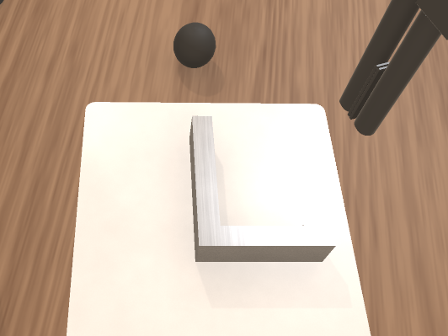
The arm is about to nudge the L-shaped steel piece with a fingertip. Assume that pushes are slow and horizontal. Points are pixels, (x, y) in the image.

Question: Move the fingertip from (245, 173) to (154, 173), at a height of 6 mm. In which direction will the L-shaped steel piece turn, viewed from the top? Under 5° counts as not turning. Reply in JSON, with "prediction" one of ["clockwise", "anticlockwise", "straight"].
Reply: {"prediction": "anticlockwise"}
